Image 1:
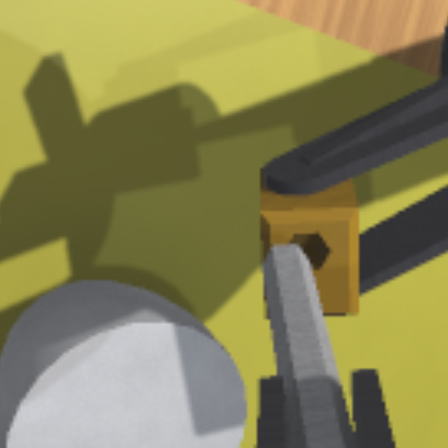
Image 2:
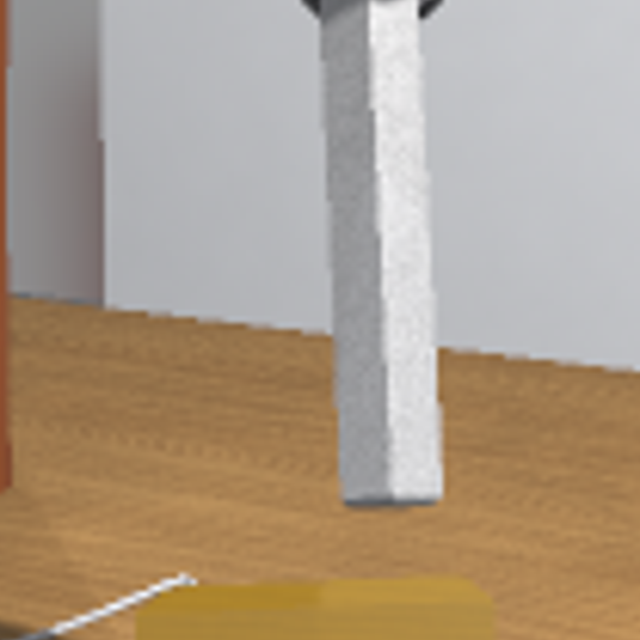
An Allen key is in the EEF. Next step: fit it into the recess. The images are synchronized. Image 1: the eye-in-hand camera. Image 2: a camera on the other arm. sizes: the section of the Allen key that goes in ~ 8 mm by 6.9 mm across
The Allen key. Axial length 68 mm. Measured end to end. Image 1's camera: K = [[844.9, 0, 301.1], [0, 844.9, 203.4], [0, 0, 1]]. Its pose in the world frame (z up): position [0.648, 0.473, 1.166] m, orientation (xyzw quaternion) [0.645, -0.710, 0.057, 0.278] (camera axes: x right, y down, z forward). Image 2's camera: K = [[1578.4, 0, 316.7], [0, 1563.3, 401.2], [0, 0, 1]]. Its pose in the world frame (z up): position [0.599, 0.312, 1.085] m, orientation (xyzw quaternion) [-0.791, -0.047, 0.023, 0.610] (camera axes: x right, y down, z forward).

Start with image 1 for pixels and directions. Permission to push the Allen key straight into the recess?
No. Swing the Allen key's tail end 4 degrees left, pivoting on its leading end. Move the Allen key 3.8 mm right and 1.5 mm farther from the camera. Then slide it straight in.
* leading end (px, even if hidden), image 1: (285, 262)
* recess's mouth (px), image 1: (307, 252)
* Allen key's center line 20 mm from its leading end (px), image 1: (298, 327)
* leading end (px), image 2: (391, 506)
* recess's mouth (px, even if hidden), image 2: (373, 588)
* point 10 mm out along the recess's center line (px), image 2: (366, 439)
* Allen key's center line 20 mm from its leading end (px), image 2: (378, 224)
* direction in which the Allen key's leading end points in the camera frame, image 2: [0.04, 0.99, -0.12]
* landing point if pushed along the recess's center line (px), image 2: (395, 591)
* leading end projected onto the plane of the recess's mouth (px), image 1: (284, 246)
